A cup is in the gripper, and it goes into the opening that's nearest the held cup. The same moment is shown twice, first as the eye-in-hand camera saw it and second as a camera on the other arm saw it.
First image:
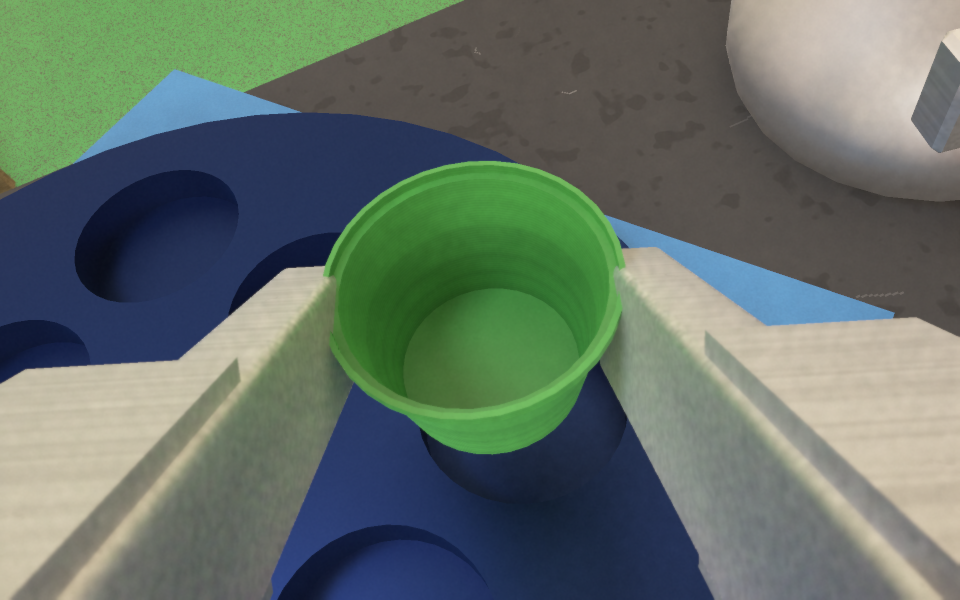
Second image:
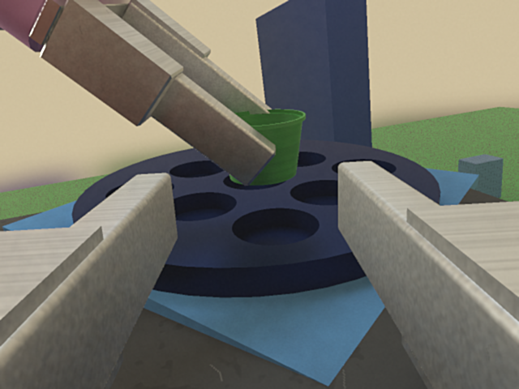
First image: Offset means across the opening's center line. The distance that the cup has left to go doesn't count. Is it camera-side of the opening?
Yes.

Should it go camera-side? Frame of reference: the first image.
No.

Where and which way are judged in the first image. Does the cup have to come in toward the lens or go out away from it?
out

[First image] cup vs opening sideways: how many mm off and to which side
5 mm, left

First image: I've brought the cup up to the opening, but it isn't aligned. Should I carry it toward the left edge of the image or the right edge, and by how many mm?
The right edge, 5 mm

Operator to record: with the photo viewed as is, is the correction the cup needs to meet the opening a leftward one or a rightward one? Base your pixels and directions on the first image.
Rightward
